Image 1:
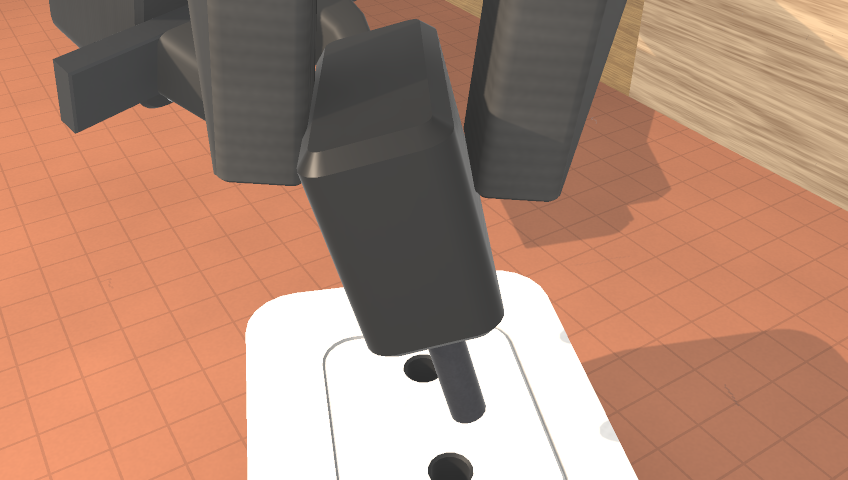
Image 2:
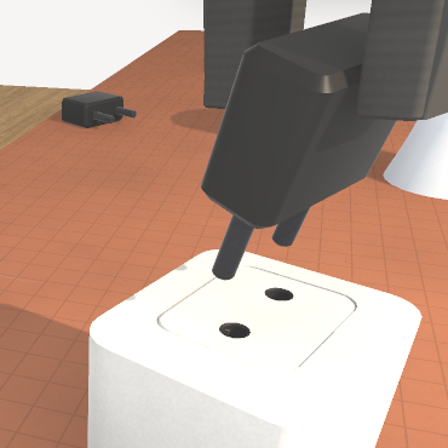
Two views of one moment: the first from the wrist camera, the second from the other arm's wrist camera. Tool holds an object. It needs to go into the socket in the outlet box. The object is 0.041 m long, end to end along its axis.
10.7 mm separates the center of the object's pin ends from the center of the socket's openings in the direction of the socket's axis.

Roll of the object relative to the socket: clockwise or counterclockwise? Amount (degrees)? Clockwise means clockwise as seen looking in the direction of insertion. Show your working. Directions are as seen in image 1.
Across its leading end, its midline runs from (447, 364) to (477, 357)
Matched to the socket, that would run from (447, 365) to (477, 355)
So it's rolled about 8° clockwise
So: clockwise, 8°
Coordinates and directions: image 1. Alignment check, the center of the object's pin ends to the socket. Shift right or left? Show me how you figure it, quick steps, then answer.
Leading end at (462, 360), socket at (436, 415)
Gap along the axis ≈ 10.7 mm
Pushed straight in, it lands at (460, 416)
Its miss has a component of 24.2 px right
Scale that way ≈ 7.18 px/mm
Offset = 24.2 / 7.18 = 3.4 mm
So: left
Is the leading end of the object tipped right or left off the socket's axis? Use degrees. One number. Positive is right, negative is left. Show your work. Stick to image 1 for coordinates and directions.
Leading end at (462, 360)
30 mm back along its center line: (399, 165)
If it were straight, that would be at (470, 162)
The difference has a component of 71.2 px left
At about 9.04 px/mm, that's 71.2 / 9.04 = 7.9 mm
Its top leans asin(7.9 / 30) = 15° that way, so its leading end points right
So: 15
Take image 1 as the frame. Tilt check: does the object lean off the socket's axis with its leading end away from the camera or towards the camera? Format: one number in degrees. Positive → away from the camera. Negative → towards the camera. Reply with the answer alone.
-2
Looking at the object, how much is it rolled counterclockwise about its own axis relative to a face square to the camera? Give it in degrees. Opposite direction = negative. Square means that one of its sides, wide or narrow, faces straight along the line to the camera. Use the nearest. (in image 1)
-7
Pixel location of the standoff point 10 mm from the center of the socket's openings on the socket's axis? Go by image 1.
(436, 364)
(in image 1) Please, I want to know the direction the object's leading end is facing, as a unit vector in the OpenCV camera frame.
[0.26, 0.81, 0.53]
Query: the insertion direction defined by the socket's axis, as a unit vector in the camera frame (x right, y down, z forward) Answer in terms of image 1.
[0.00, 0.81, 0.58]
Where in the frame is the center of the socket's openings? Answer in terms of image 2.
(257, 311)
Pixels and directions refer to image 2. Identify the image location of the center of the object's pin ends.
(253, 257)
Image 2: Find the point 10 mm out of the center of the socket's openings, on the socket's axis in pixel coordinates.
(266, 266)
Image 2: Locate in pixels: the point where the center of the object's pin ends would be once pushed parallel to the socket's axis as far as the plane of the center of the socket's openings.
(244, 305)
